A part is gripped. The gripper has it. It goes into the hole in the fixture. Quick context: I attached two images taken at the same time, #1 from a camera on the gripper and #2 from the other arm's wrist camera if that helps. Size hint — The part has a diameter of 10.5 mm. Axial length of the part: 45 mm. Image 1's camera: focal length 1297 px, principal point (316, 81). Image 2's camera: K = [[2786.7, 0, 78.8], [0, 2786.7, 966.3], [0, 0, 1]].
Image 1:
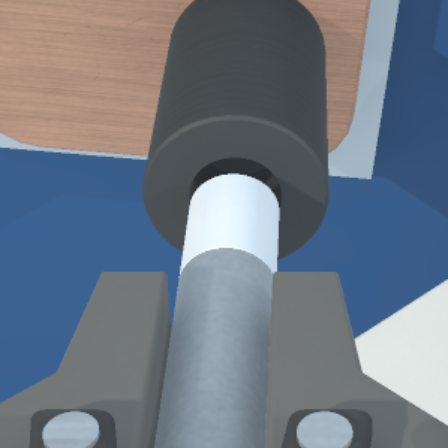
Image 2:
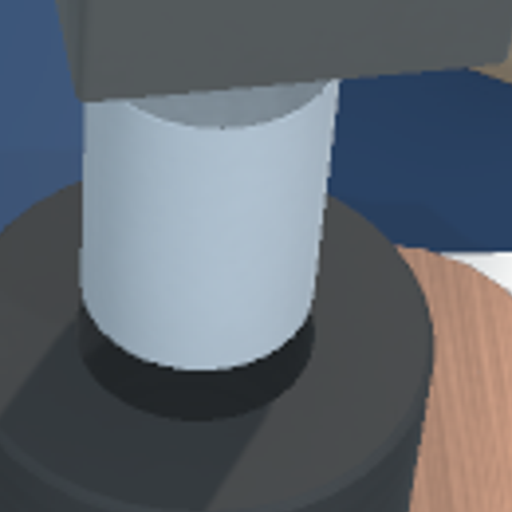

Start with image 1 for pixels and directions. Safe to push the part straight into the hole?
Yes. It's lined up and straight, so guide it straight in.
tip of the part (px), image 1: (234, 209)
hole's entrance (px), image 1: (235, 196)
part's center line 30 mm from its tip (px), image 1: (217, 389)
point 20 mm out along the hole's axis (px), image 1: (226, 306)
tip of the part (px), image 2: (196, 288)
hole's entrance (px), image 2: (194, 329)
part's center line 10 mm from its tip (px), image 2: (209, 118)
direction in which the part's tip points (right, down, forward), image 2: [-0.01, 0.50, 0.86]
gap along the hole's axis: 3 mm
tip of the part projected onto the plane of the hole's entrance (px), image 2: (194, 329)
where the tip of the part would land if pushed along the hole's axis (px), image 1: (235, 196)
